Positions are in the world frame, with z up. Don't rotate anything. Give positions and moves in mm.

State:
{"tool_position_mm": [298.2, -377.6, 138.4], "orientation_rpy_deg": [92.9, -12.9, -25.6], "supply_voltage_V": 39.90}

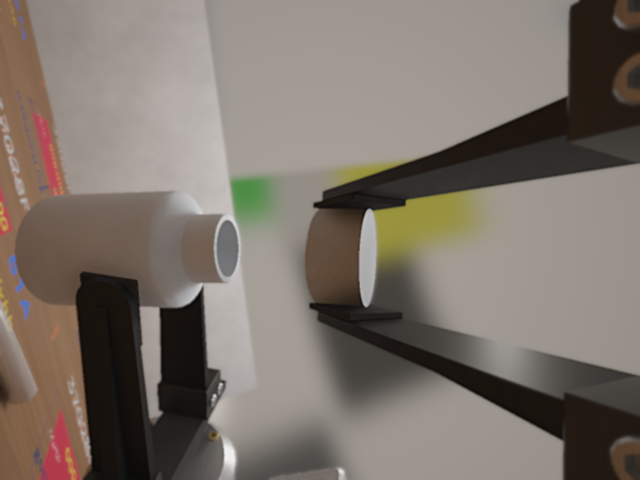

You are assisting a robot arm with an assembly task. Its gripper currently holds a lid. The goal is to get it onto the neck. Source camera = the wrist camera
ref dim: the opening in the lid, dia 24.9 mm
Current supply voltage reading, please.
39.90 V
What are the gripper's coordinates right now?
[298.2, -377.6, 138.4]
